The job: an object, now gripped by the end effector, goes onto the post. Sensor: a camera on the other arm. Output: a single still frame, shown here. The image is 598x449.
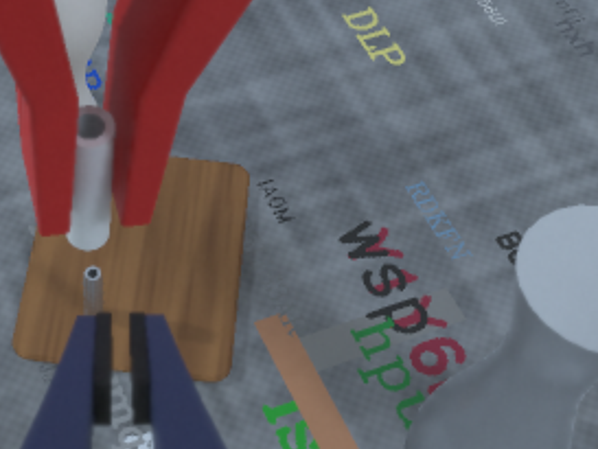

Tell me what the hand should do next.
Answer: Tilt the object's top 6° to the far side, pivoting on its leading end. Shift the object 0.7 mm right and 9.1 mm to the far side. Then slide it straight on.

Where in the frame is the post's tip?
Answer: (92, 273)

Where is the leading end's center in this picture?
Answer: (87, 232)

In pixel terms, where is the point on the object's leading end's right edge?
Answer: (109, 231)

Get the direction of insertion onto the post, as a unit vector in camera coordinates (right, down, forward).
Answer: [0.00, 0.50, 0.87]

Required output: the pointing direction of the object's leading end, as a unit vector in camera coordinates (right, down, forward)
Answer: [-0.03, 0.41, 0.91]

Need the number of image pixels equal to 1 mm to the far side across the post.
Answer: 4.3

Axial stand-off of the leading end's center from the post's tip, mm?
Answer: 26.5 mm

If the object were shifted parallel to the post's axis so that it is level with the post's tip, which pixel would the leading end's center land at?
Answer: (90, 313)

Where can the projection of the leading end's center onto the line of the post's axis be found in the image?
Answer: (90, 188)
